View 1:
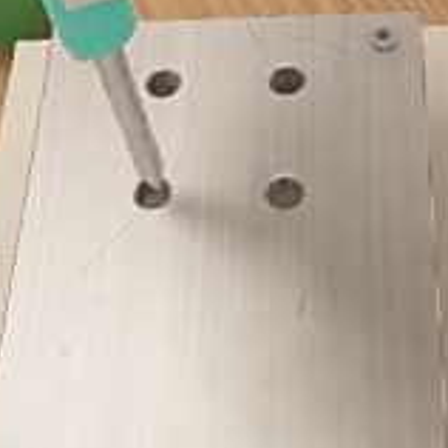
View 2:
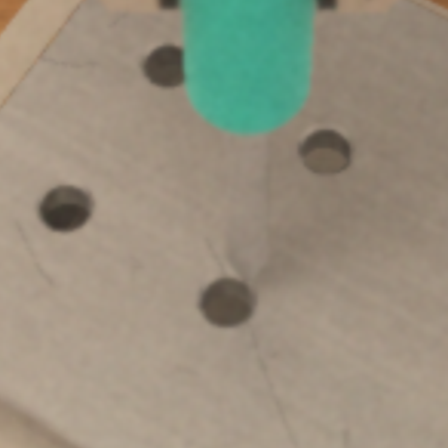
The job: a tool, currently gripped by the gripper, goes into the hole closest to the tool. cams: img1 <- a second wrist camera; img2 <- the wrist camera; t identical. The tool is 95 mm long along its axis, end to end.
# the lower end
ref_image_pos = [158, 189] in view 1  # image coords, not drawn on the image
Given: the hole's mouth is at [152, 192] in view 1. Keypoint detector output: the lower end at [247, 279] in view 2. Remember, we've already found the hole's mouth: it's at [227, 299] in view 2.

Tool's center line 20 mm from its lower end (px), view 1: [127, 106]
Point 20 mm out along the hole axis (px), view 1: [122, 111]
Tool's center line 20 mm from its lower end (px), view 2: [247, 180]
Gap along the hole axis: 2.8 mm
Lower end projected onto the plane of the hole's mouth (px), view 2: [247, 292]
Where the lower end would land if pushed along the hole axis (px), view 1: [162, 199]

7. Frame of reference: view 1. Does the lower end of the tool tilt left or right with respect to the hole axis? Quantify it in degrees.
0°

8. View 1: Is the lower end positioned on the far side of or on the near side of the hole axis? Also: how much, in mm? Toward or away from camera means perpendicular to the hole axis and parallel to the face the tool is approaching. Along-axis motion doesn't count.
1.7 mm to the near side

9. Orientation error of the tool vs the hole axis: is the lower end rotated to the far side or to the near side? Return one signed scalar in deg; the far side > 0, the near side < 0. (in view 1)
0

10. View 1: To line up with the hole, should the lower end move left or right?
Left

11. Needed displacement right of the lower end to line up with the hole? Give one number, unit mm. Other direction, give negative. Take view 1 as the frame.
-1.0
